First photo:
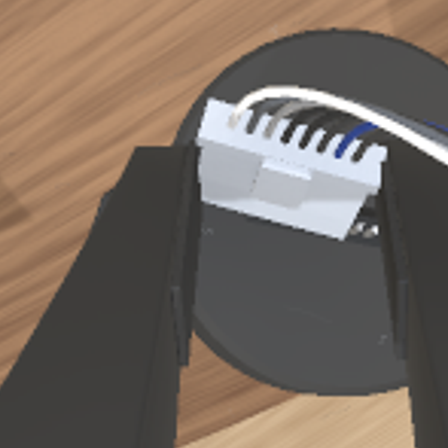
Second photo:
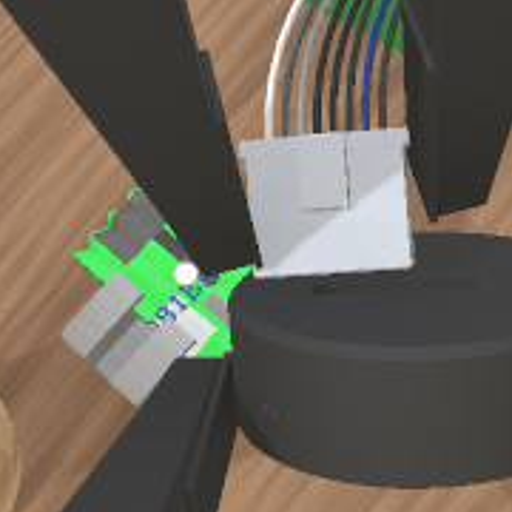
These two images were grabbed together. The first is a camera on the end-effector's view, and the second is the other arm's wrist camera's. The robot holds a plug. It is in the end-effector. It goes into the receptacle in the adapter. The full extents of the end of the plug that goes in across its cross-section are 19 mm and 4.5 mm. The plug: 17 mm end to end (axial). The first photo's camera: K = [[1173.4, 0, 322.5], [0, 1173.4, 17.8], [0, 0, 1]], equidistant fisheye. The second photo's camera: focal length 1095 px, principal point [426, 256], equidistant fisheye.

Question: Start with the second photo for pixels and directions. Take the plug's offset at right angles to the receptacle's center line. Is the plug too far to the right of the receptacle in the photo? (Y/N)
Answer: N
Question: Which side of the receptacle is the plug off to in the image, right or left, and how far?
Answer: Left, 7 mm
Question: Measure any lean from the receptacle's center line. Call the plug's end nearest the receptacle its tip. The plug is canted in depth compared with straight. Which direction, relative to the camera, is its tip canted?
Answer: Toward the camera
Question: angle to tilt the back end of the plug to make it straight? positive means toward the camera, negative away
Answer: +15°
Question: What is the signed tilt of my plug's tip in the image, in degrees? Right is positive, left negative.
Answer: 2°
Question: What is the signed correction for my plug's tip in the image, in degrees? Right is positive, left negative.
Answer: -2°
